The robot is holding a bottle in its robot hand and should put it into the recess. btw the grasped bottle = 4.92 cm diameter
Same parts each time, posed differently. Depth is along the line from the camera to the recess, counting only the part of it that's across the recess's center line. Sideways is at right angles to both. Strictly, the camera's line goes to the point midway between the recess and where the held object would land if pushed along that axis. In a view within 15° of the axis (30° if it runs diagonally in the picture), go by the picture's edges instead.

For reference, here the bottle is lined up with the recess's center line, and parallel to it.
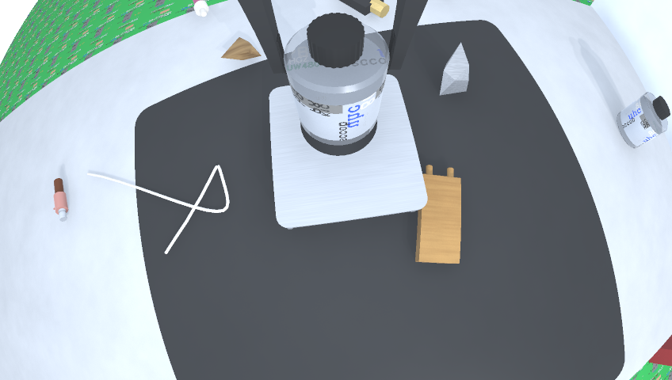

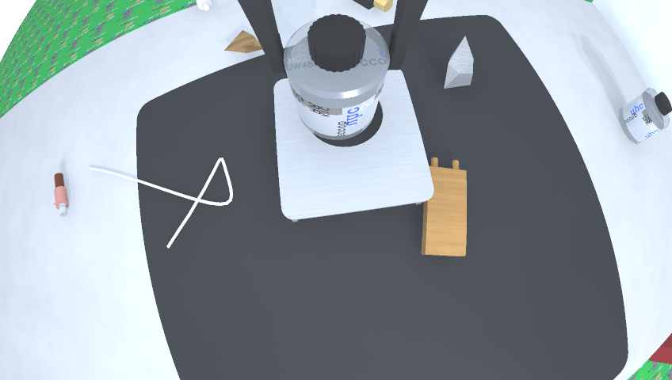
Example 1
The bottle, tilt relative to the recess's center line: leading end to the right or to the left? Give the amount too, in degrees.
Left, 1°
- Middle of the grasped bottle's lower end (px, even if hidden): (336, 104)
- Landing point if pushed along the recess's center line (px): (336, 111)

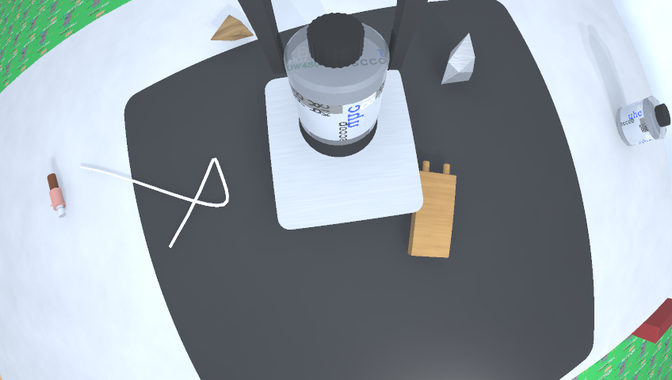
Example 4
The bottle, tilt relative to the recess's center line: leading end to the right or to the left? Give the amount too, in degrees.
Right, 3°
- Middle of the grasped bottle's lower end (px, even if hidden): (338, 111)
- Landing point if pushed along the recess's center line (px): (338, 114)

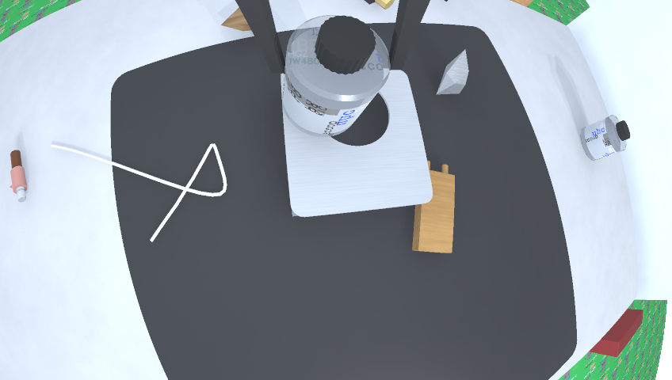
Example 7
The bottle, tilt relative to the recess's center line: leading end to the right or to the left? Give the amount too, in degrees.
Left, 2°
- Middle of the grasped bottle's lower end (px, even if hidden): (321, 101)
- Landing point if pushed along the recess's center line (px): (319, 104)

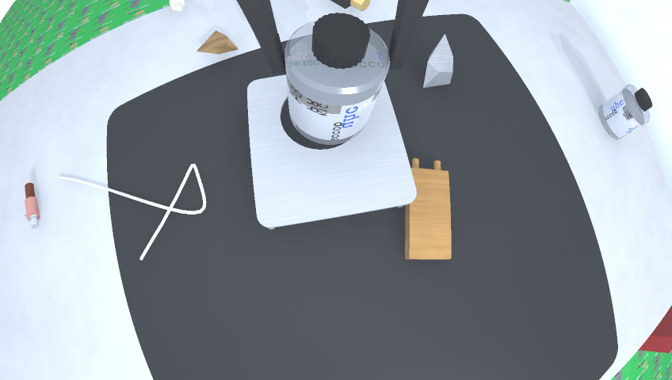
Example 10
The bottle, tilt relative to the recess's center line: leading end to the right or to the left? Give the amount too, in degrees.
Left, 3°
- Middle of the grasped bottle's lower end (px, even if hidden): (328, 110)
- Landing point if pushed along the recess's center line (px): (328, 111)

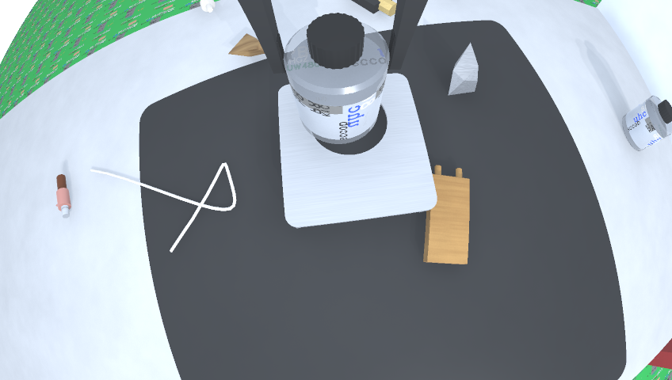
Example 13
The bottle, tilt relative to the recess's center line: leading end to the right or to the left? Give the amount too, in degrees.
0°
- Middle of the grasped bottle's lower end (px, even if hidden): (338, 109)
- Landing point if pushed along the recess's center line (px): (339, 117)

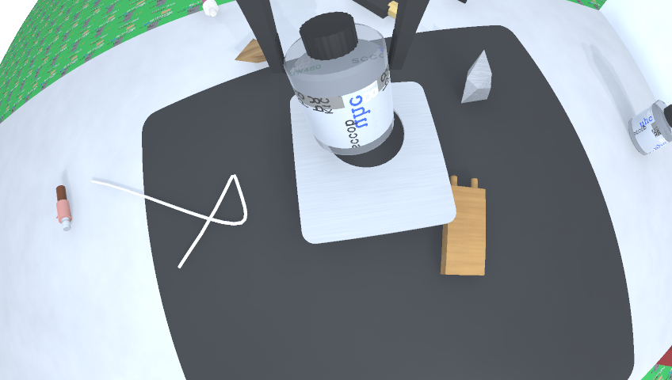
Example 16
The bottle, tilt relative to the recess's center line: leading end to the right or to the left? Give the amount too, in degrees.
Right, 13°
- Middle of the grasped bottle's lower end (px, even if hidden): (353, 124)
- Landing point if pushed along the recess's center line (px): (353, 131)

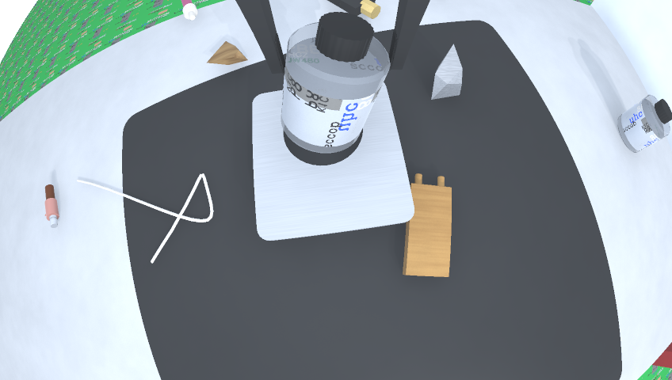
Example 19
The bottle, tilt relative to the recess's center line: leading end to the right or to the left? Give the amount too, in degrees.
Left, 14°
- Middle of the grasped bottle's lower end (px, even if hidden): (321, 121)
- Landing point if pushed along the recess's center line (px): (322, 127)
